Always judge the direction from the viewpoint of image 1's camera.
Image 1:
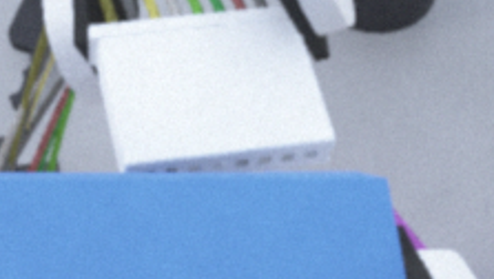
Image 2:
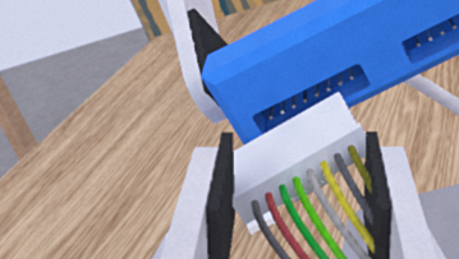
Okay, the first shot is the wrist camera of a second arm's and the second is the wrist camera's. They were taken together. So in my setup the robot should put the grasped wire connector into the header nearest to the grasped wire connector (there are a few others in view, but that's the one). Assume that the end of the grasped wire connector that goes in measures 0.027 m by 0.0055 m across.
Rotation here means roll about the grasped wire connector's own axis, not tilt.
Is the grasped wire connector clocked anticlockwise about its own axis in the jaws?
no
